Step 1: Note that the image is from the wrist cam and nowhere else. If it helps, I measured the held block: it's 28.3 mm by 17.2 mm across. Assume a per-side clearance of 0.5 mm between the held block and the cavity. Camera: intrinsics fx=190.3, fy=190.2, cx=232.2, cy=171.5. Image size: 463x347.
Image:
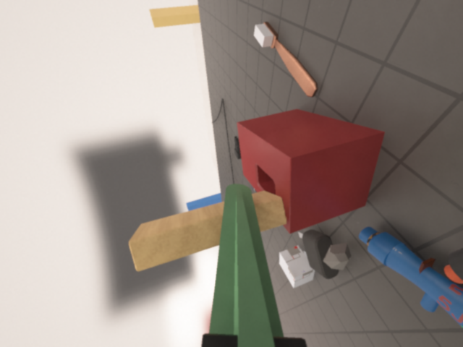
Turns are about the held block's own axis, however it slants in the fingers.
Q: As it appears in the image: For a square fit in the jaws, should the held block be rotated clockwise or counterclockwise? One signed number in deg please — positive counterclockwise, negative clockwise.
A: -23
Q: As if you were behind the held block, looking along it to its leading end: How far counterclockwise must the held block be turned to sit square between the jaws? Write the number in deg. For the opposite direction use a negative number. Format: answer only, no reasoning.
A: -23
